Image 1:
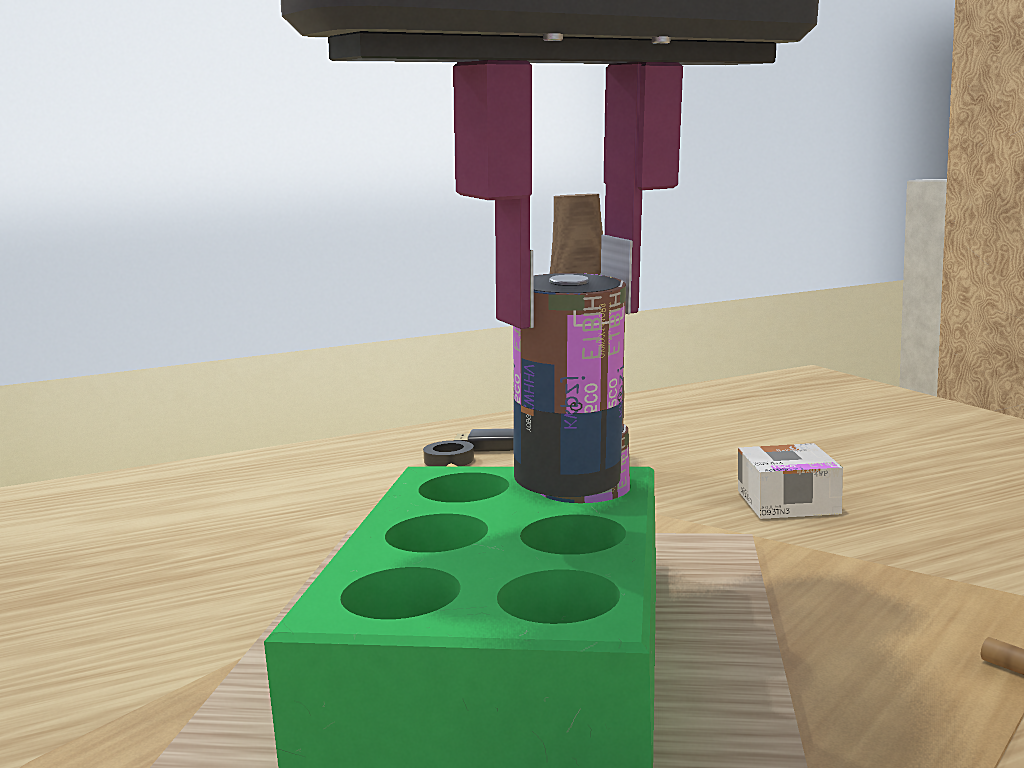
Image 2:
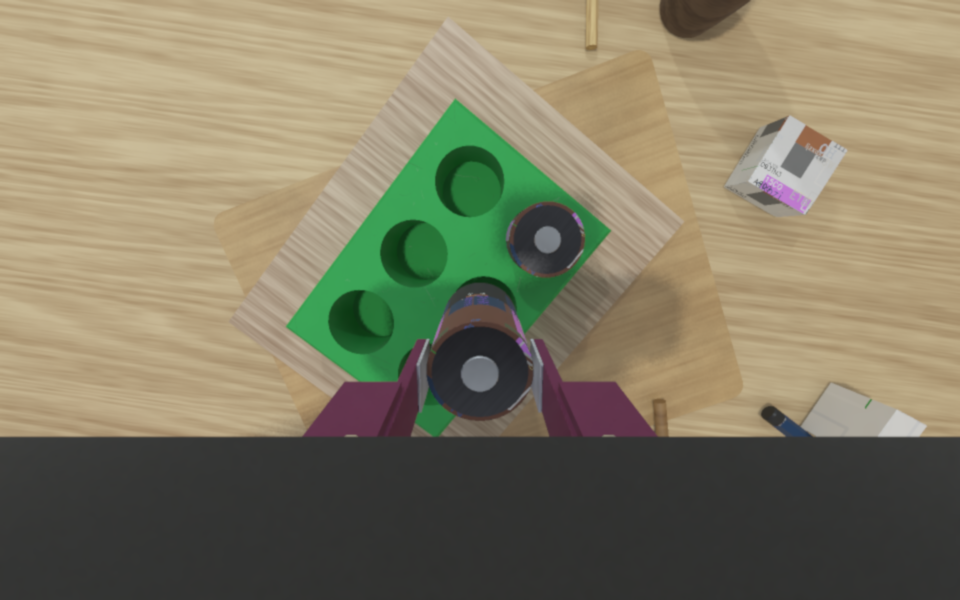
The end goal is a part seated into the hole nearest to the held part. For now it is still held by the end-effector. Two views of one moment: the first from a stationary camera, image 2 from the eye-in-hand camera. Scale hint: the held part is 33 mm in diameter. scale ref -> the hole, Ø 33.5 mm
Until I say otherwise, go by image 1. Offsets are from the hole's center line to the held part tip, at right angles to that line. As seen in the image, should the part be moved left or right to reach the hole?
Right
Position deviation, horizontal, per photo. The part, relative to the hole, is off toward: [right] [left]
Left
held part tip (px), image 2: (479, 318)
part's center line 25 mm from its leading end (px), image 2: (479, 335)
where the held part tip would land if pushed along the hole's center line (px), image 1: (569, 535)
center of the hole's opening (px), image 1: (572, 533)
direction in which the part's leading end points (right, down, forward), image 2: [0.00, -0.23, 0.97]
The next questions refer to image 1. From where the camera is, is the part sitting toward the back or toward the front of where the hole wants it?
front
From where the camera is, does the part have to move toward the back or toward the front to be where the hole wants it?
back
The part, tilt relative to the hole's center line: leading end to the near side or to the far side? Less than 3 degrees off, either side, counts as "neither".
far side
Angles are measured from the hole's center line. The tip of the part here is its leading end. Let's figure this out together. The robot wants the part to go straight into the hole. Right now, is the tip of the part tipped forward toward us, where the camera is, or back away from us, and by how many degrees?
Back away from us, 4 degrees.
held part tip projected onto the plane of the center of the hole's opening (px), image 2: (480, 310)
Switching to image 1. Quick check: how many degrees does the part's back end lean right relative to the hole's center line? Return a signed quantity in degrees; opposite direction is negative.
+3
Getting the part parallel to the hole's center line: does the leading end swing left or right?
right
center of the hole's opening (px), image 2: (483, 309)
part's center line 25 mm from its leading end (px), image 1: (567, 399)
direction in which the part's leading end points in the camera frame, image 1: [0.01, 0.96, 0.28]
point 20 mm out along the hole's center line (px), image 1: (570, 473)
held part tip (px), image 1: (567, 476)
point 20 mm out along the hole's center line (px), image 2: (483, 316)
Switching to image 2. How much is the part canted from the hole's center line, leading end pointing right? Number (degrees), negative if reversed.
0
